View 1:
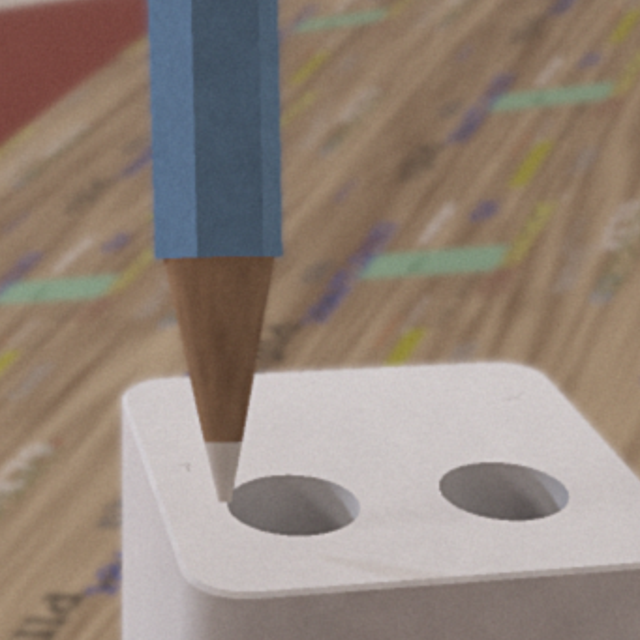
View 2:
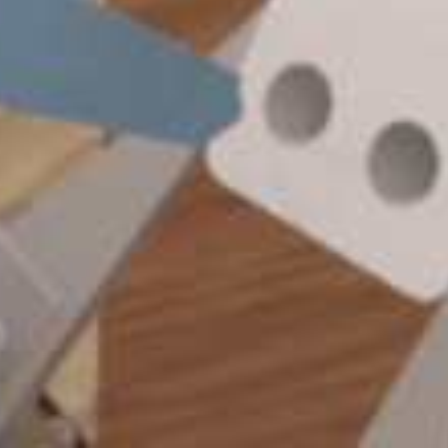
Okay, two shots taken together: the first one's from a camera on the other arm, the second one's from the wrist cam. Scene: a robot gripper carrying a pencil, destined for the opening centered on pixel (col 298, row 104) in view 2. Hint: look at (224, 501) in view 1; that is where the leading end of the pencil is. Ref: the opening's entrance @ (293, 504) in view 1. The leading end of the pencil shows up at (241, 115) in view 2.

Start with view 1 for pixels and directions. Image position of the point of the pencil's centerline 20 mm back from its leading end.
(218, 199)

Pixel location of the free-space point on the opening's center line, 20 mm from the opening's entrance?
(307, 229)

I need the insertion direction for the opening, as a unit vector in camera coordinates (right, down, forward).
[-0.04, 0.89, 0.44]

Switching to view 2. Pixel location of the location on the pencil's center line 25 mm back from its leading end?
(182, 95)

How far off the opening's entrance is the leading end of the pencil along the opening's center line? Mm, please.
2.3 mm

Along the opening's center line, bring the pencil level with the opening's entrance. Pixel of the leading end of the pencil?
(249, 110)

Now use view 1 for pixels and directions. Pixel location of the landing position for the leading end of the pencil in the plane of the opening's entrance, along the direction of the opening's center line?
(223, 531)

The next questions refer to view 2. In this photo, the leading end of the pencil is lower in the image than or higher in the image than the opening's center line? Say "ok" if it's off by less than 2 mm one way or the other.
ok

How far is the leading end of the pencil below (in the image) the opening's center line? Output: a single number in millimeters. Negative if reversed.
+0.9

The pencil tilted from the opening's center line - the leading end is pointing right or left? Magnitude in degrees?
Left, 9 deg

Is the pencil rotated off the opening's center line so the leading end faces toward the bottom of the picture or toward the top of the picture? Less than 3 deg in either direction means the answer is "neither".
Down

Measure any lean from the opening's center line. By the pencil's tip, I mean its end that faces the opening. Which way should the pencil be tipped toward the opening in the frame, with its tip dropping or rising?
rising

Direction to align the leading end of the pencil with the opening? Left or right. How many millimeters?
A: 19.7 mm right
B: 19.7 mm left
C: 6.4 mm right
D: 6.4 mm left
C

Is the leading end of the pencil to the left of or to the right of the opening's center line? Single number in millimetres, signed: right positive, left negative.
-6.4

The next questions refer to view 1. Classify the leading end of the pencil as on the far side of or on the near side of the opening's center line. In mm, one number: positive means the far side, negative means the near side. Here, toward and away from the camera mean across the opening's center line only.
-4.4

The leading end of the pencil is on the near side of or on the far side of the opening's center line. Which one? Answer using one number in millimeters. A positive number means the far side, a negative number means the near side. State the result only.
-4.4

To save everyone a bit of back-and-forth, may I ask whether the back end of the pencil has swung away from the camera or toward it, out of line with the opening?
Away
